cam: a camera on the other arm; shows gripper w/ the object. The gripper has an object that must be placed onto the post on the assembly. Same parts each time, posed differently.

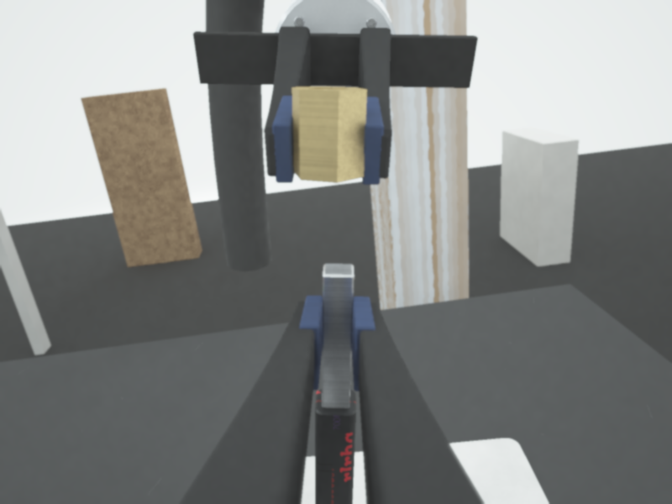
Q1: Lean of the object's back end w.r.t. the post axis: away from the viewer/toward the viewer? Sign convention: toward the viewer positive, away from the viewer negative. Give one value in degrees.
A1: 0
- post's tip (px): (338, 269)
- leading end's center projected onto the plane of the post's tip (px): (326, 262)
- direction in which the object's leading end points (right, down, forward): [-0.01, 0.94, 0.35]
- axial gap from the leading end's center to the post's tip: 28.5 mm

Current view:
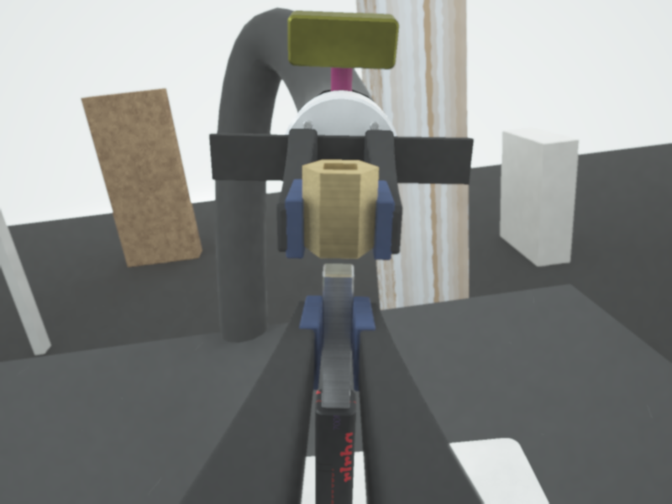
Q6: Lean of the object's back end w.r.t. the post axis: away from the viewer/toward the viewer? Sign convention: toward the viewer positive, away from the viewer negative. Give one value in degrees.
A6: 0
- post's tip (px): (338, 269)
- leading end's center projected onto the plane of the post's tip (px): (338, 269)
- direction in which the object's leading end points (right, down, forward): [-0.01, 0.94, 0.35]
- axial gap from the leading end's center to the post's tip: 7.3 mm

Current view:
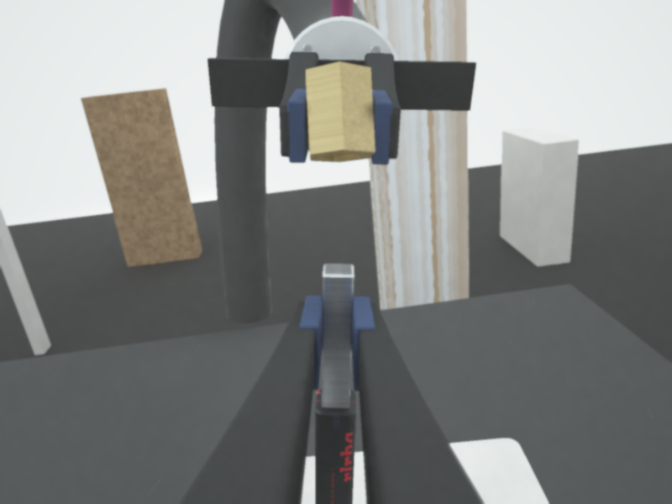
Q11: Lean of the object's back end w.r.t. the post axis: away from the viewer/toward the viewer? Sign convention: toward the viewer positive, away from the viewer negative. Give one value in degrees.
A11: -20
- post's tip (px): (338, 269)
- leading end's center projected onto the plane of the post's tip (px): (339, 258)
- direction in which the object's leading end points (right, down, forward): [0.05, 1.00, 0.01]
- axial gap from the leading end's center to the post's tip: 33.4 mm
